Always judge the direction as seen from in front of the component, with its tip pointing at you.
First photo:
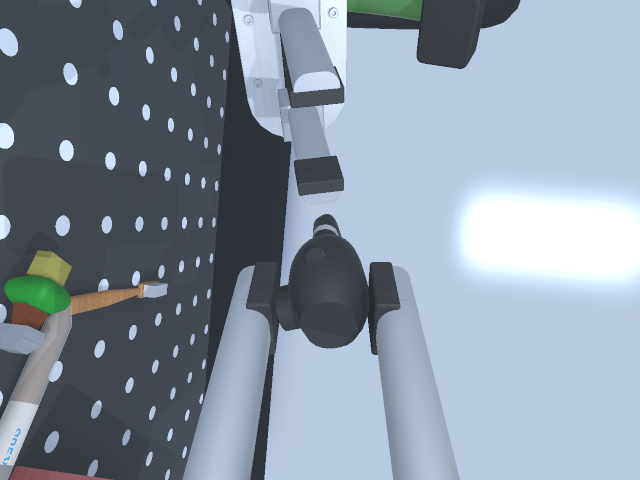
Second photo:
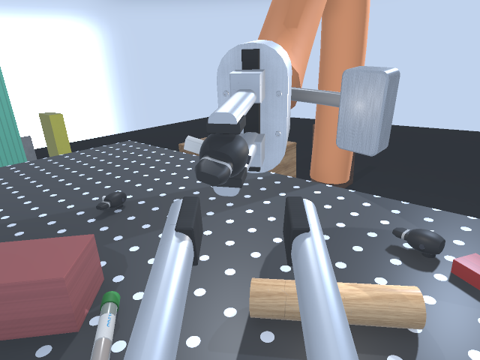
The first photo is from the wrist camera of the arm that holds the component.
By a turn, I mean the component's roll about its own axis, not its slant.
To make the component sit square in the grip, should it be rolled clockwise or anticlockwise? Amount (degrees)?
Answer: 16° anticlockwise
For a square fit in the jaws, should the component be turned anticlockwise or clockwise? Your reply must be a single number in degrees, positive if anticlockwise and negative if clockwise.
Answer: 16
